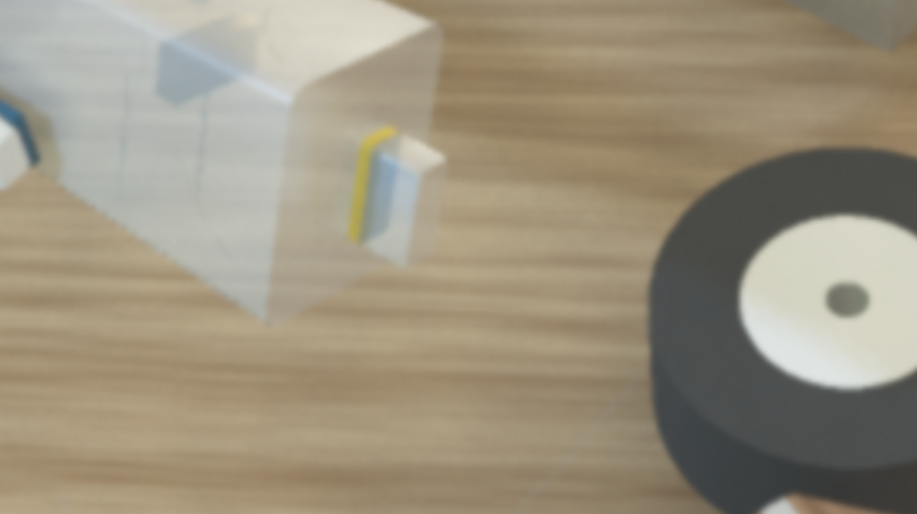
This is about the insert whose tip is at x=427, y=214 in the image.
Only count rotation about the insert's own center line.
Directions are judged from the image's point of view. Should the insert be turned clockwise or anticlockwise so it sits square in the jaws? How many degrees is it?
anticlockwise, 24 degrees
